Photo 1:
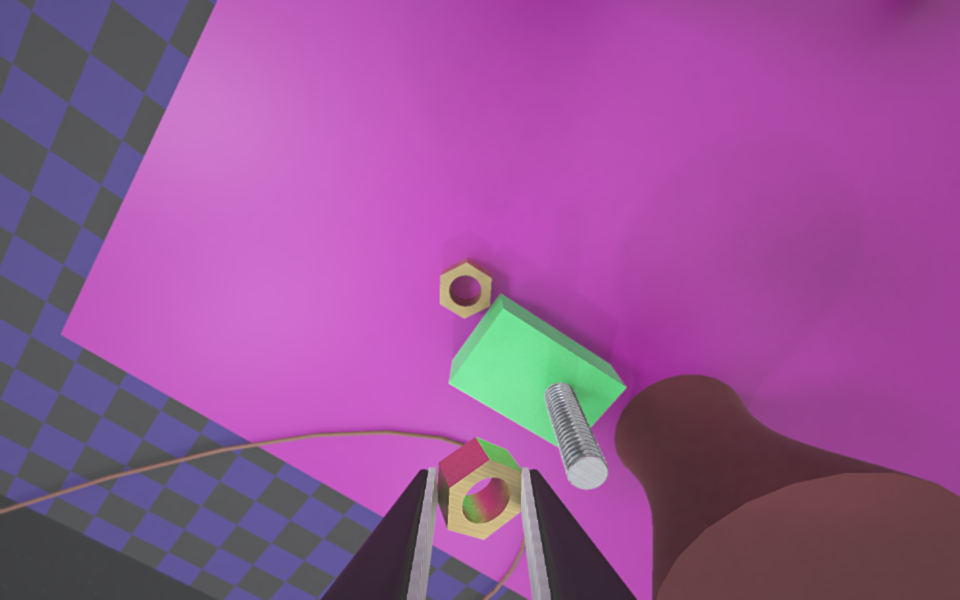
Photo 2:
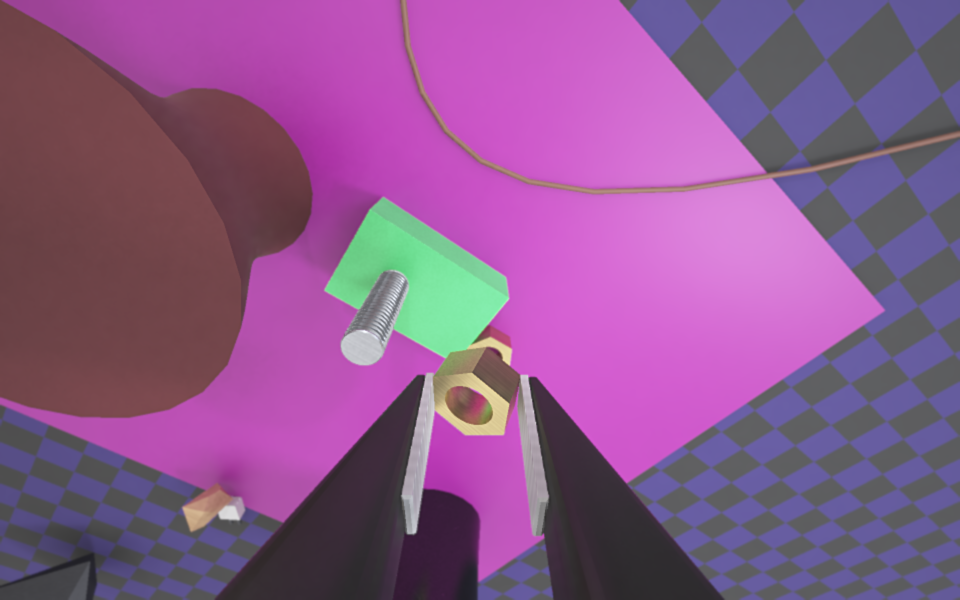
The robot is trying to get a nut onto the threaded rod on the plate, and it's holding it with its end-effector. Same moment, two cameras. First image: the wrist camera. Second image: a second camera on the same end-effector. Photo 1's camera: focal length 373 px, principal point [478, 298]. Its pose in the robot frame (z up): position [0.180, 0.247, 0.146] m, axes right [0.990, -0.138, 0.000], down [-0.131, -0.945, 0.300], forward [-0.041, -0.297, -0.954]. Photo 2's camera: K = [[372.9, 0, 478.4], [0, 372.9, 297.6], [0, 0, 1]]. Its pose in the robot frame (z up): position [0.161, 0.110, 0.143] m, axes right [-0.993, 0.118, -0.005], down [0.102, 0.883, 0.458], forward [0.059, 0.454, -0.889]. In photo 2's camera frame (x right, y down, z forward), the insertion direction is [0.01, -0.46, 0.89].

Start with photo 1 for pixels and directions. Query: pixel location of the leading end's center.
[472, 473]

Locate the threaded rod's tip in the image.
[588, 474]

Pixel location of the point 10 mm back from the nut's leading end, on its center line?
[486, 500]

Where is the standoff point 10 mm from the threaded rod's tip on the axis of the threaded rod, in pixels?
[599, 503]

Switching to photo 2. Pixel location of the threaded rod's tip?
[361, 348]

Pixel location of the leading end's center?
[483, 378]

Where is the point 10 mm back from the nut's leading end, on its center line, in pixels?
[468, 405]

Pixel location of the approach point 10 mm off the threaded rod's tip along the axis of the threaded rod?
[350, 372]

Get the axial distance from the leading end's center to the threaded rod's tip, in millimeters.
5.2 mm

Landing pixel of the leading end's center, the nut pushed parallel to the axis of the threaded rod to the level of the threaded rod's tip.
[483, 365]

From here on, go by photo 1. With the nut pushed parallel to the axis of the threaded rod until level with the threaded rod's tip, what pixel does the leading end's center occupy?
[472, 459]

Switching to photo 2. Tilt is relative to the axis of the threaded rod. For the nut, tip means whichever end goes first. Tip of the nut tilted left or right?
Right

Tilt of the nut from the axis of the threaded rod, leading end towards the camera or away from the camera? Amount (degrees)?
Towards, 9.5°

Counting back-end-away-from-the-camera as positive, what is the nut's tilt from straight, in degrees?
9.5 degrees

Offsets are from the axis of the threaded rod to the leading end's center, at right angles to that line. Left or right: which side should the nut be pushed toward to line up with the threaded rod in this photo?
left

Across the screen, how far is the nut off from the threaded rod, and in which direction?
33.0 mm to the right

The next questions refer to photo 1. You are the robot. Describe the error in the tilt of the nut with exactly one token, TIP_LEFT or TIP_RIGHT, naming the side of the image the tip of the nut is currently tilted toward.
TIP_LEFT

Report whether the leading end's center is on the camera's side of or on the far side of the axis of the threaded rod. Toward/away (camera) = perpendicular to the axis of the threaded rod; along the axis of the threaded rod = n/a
Camera's side

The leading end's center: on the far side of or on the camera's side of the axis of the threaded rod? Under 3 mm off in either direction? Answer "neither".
Camera's side
